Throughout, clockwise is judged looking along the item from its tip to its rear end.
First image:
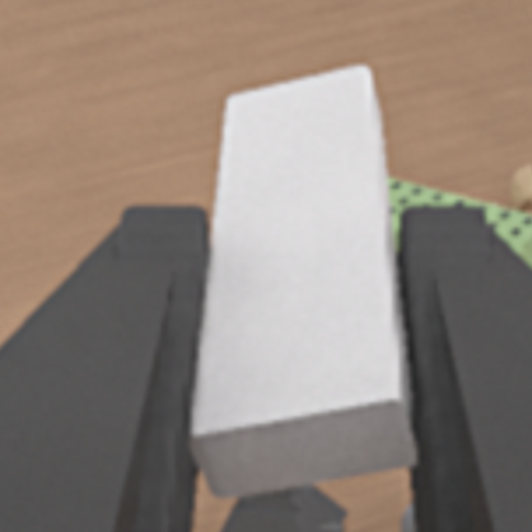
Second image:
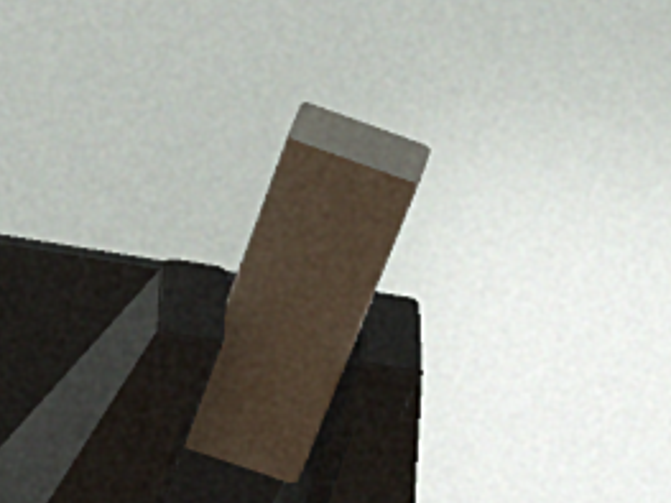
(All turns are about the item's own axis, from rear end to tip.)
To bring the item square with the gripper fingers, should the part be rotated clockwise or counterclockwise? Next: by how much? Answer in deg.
counterclockwise, 15°
